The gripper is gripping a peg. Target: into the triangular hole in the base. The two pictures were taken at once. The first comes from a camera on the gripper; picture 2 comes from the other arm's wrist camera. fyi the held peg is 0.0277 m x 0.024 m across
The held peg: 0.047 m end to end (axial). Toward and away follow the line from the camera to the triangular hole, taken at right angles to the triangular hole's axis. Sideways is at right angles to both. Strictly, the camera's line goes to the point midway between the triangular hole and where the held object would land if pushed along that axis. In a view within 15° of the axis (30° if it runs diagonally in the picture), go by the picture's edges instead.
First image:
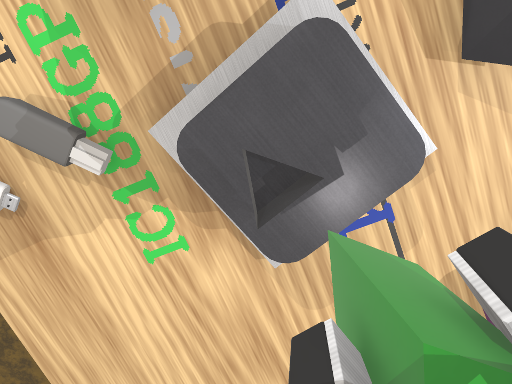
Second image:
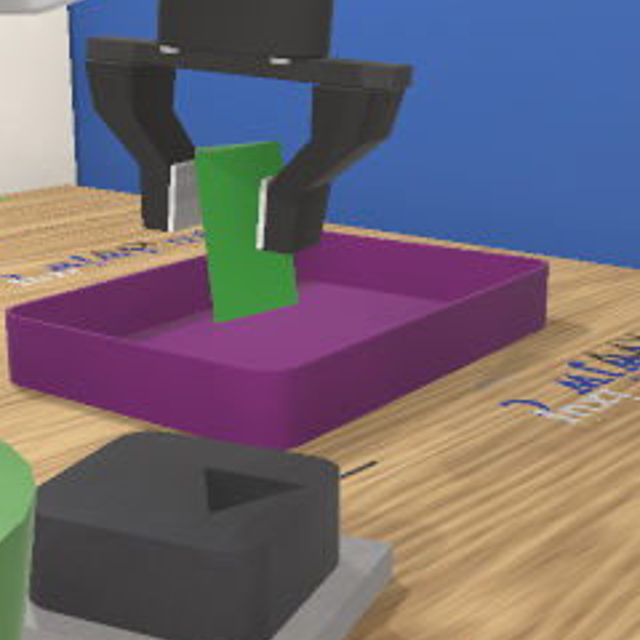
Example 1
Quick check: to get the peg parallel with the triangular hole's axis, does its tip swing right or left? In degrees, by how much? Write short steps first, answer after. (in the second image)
Tip at [242, 310]
30 mm back along its center line: [230, 207]
If it were straight, that would be at [241, 207]
The difference has a component of 11.0 px left
At about 3.54 px/mm, that's 11.0 / 3.54 = 3.1 mm
Its tail end leans asin(3.1 / 30) = 6° that way, so its tip points right
Answer: left, 6°
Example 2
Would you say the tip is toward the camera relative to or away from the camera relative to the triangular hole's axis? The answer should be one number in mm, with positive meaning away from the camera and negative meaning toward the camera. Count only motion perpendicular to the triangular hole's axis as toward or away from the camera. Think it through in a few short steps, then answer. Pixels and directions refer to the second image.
The second image: tip at [242, 310], triangular hole at [240, 488]
The first image: tip at [360, 273], triangular hole at [274, 186]
Let g be the gap along the axis, d the offset away from the second image's camera, and s the offset to the right in the second image
s ≈ 1.5 mm
In the second image it looks 51.2 mm out along the axis: 0.92 g + 0.39 d = 51.2
In the first image it looks 18.7 mm across the axis (right is positive): 0.82 d - 0.57 s = 18.7
Solving: g = 45.5 mm, d = 23.8 mm
Answer: 23.8
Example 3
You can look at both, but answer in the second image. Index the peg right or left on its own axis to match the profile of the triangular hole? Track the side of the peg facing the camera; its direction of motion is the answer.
right
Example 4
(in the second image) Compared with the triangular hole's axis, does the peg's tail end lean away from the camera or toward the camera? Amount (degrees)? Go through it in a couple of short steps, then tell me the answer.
If it were straight, the peg would be seen about 75° from end-on
It's seen about 78° from end-on
Its tail end leans 78 - 75 = 3° away from the camera, so its tip points toward the camera
Answer: away, 3°
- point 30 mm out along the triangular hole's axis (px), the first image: [279, 214]
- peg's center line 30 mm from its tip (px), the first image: [418, 343]
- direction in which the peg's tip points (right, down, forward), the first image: [-0.07, -0.22, 0.97]
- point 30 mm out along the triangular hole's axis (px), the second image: [238, 386]
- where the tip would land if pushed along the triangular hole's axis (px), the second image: [245, 457]
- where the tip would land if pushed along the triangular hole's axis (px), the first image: [328, 213]
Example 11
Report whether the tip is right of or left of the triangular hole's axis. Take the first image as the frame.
right
